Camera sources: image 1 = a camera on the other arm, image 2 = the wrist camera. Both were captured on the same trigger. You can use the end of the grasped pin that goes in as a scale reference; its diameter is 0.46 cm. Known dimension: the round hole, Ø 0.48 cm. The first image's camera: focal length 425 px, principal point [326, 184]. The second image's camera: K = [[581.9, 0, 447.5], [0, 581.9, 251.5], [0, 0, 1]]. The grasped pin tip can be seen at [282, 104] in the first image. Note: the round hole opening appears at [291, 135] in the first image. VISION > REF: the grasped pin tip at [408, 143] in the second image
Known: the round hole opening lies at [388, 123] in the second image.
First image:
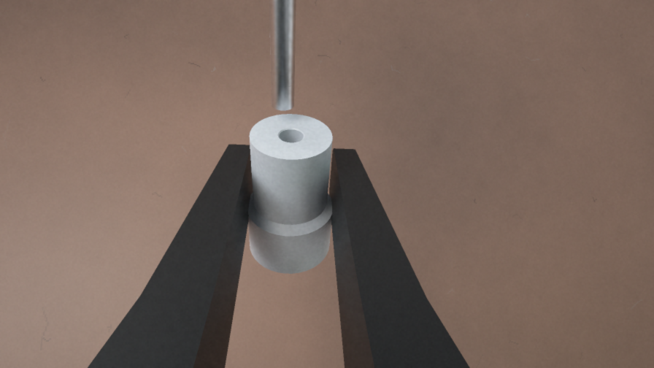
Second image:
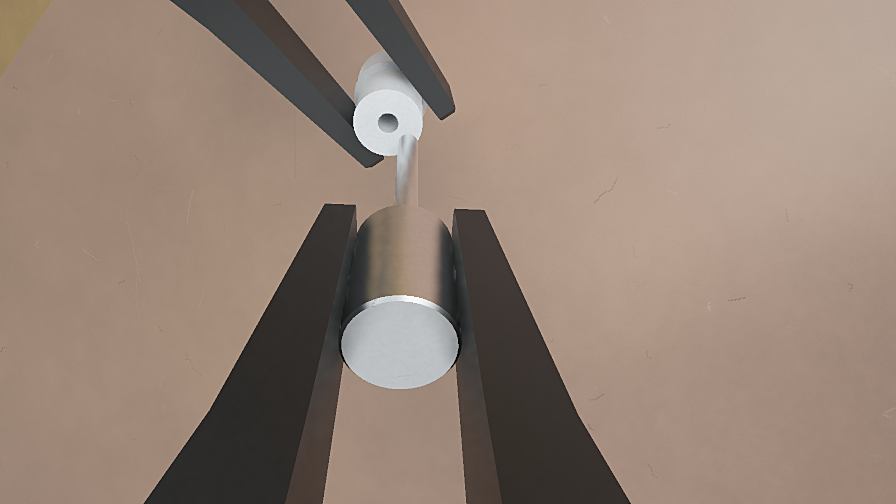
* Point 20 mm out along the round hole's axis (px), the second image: [383, 157]
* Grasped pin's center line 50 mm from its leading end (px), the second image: [403, 261]
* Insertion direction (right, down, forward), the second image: [-0.04, -0.54, 0.84]
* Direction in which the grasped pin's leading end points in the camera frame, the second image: [-0.04, -0.54, 0.84]
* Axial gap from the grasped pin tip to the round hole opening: 4 mm
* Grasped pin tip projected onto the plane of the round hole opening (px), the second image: [408, 137]
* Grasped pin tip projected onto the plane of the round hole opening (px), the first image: [282, 120]
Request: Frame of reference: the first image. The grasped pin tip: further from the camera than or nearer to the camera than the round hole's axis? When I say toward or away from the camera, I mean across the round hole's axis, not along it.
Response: Further
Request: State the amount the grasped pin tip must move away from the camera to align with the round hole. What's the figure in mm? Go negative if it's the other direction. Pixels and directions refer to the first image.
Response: -6
